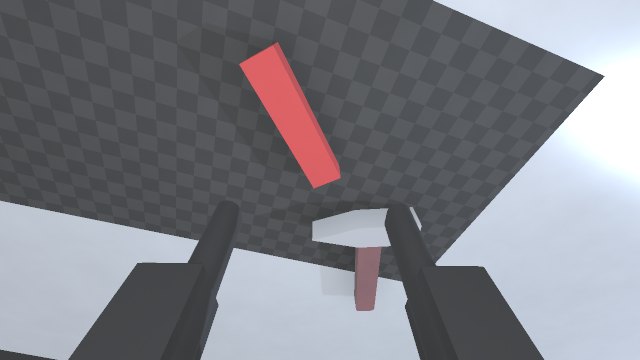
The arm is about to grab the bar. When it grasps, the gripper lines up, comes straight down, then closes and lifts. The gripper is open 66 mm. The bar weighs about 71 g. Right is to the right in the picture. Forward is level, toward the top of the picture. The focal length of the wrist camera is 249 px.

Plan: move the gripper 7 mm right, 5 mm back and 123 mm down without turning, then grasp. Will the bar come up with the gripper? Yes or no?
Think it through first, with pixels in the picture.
Open fingertips: [286, 124] and [361, 126]
Their height above the table: 7 mm
Way in: a finger hits the bar at [274, 122].
Answer: No
